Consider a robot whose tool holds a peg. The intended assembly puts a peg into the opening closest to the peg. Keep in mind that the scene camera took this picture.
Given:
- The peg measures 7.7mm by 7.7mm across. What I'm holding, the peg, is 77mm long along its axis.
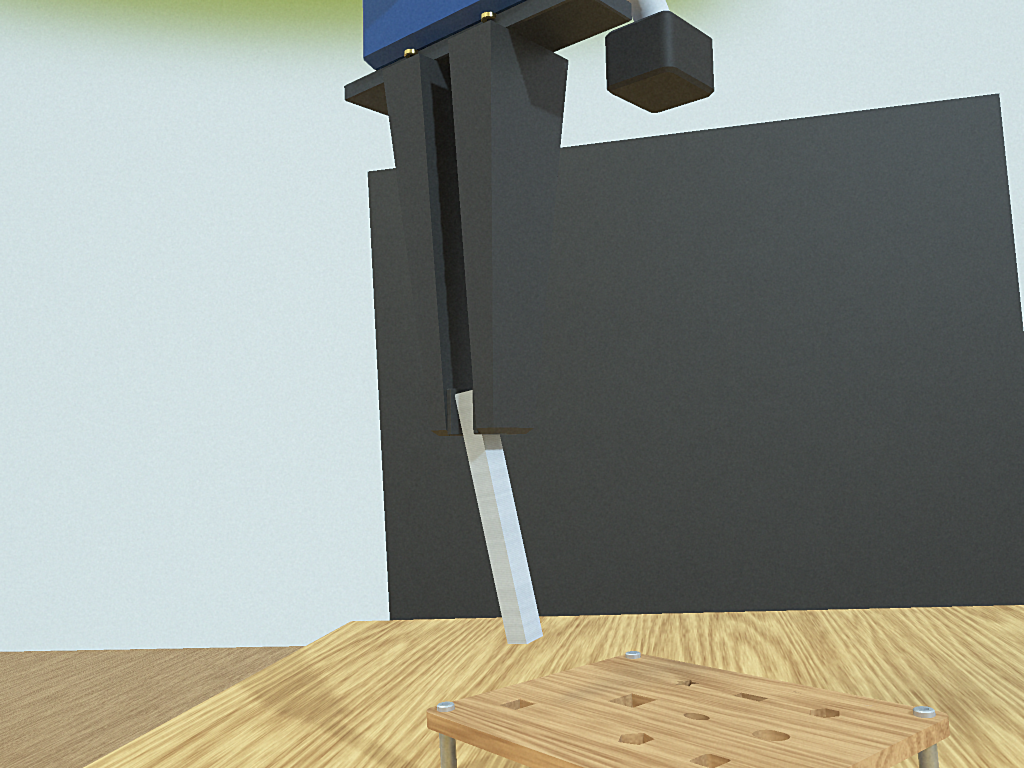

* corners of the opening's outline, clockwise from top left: (498, 704), (519, 698), (536, 703), (515, 709)
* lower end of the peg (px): (525, 639)
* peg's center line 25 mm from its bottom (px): (508, 558)
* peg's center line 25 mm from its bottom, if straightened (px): (520, 556)
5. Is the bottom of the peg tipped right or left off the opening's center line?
right
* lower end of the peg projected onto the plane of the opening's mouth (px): (529, 708)
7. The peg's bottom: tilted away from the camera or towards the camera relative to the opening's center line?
away
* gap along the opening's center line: 20 mm
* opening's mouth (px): (517, 703)
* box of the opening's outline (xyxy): [498, 698, 536, 709]
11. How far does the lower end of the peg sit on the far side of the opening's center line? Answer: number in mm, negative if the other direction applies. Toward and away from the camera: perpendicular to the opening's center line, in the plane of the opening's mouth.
-6
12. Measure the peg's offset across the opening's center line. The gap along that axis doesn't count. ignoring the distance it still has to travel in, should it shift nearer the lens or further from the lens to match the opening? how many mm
further from the lens, 6 mm
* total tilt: 9°
